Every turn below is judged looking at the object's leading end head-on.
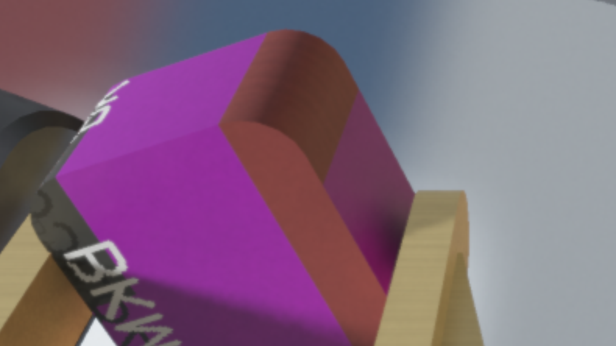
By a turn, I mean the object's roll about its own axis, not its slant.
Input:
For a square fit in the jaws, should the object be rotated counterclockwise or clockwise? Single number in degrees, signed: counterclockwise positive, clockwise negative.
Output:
19.6
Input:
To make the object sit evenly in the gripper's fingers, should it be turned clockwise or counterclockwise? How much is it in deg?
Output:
19.6° counterclockwise
